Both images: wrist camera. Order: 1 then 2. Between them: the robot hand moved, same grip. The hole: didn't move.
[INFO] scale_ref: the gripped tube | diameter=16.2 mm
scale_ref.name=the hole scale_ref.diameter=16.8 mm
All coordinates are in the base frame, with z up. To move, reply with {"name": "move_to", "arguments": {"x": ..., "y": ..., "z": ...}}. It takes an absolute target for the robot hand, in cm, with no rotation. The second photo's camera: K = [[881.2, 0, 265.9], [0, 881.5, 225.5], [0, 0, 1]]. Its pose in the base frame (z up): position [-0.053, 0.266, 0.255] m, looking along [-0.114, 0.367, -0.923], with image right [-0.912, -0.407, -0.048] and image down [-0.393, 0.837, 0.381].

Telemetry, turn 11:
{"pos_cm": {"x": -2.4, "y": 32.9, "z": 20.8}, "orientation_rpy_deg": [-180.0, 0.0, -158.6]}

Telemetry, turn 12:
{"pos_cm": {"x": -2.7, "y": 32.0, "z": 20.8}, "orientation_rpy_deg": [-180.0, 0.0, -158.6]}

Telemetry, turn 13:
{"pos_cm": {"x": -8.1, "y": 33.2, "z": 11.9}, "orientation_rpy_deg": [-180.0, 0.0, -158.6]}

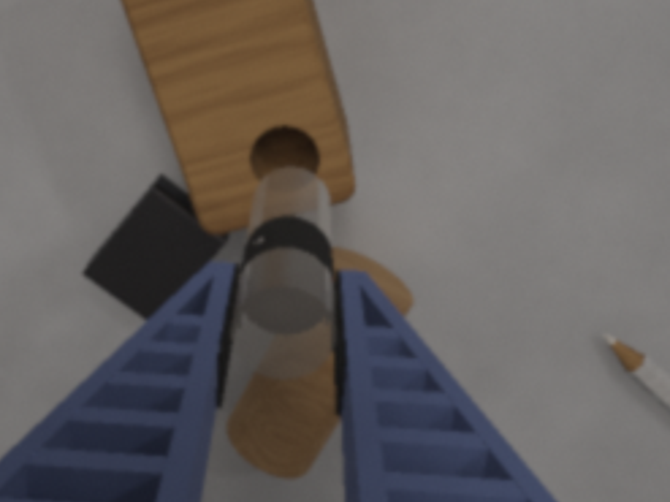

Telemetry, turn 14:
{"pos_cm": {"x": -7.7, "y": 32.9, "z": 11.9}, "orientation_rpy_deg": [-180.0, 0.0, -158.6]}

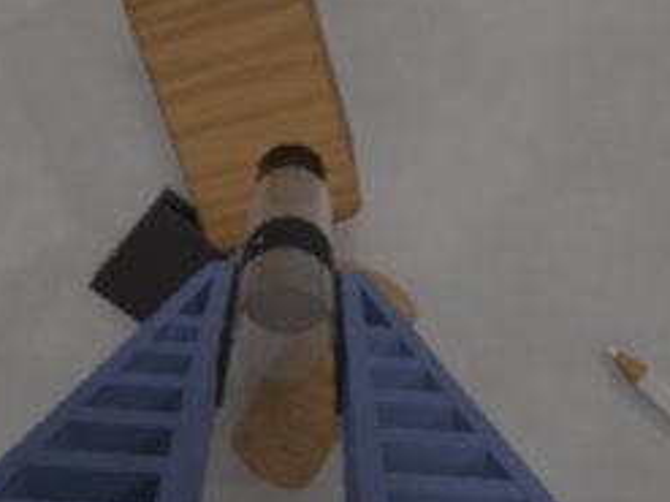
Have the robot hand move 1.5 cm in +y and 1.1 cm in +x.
{"name": "move_to", "arguments": {"x": -6.6, "y": 34.4, "z": 11.9}}
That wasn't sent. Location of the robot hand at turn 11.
{"x": -2.4, "y": 32.9, "z": 20.8}
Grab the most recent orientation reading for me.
[-180.0, 0.0, -158.6]
